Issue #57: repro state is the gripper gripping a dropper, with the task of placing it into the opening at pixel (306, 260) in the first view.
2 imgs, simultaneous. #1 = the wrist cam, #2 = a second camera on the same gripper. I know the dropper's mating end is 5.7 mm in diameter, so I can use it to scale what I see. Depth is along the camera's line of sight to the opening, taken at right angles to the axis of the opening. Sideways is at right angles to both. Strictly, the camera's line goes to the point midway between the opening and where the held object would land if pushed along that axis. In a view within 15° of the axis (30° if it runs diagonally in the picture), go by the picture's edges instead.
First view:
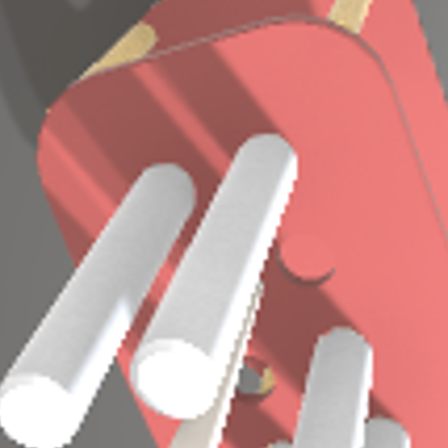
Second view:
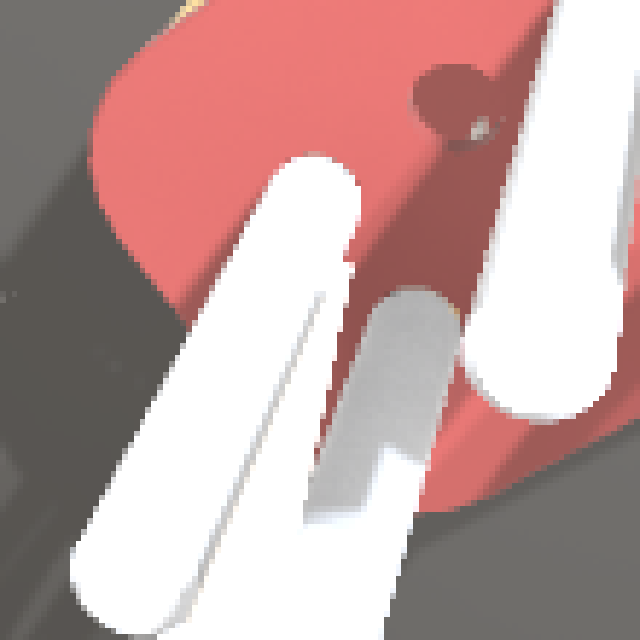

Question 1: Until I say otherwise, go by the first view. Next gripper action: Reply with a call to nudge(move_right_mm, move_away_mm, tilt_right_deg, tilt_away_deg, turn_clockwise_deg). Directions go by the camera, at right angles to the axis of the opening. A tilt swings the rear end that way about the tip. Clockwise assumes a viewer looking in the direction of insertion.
nudge(4.9, 5.5, 1, -2, 0)
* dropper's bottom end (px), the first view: (259, 285)
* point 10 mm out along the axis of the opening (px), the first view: (297, 290)
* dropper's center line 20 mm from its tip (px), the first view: (227, 362)
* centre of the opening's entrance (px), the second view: (455, 108)
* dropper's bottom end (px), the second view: (344, 268)
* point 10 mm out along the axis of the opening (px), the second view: (440, 150)
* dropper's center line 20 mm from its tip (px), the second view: (305, 392)
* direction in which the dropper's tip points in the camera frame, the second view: [0.23, -0.45, 0.87]
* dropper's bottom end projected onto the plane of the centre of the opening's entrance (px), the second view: (390, 156)
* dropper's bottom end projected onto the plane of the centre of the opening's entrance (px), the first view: (284, 215)
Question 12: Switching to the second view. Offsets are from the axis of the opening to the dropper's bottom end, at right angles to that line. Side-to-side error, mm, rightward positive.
-4 mm
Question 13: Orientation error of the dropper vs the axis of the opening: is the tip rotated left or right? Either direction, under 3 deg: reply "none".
none
